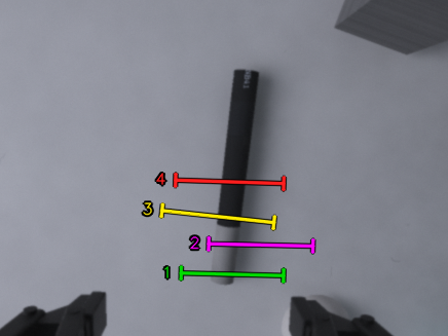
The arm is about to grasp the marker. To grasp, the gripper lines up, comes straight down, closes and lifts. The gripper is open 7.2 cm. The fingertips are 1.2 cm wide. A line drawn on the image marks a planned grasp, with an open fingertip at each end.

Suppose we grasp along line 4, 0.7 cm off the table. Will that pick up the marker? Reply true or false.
true
